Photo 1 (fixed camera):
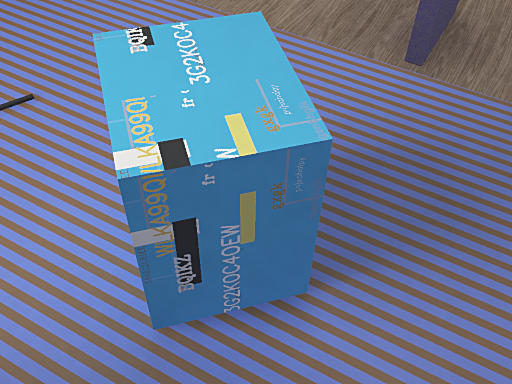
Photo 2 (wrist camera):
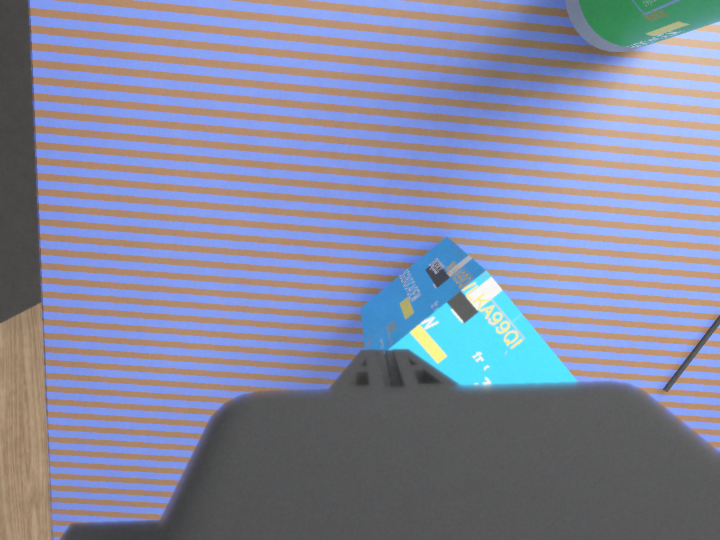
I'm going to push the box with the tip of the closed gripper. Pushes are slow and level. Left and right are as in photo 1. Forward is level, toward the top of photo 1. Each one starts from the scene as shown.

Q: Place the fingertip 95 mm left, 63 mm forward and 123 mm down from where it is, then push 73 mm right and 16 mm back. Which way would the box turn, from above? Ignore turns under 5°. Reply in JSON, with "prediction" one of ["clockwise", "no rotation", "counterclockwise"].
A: {"prediction": "counterclockwise"}

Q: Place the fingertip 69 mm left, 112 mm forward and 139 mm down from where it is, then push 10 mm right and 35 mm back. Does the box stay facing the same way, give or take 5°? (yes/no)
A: no

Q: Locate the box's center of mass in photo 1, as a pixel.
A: (206, 171)

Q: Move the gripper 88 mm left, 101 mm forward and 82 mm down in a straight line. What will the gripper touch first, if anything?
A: Nothing

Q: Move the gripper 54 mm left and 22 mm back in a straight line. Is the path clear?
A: Yes.
